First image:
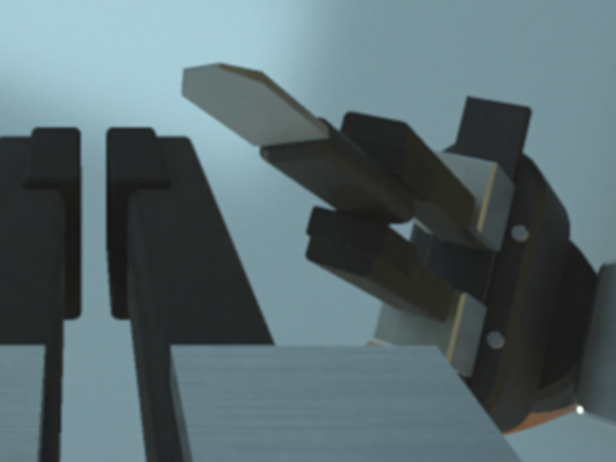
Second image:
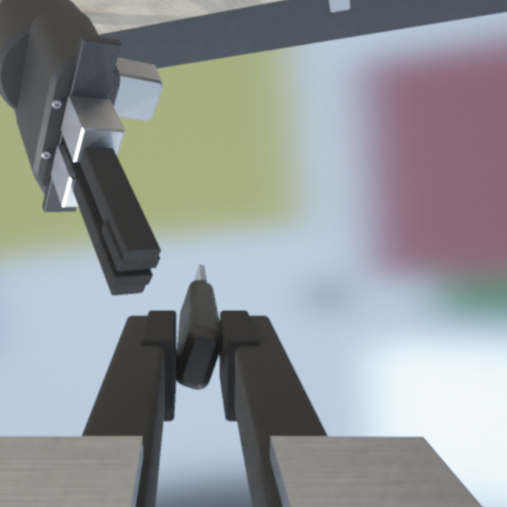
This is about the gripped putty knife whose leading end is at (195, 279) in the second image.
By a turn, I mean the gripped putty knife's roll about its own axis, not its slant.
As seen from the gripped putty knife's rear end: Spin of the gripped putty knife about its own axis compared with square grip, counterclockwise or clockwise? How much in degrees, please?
18° clockwise
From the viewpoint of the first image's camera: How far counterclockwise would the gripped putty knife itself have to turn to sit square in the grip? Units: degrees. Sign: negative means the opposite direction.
-18
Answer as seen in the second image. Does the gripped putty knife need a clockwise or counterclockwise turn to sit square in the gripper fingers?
Counterclockwise
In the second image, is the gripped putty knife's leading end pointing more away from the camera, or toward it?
Away
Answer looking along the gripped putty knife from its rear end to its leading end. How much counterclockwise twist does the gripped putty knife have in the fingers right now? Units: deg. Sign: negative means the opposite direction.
-18
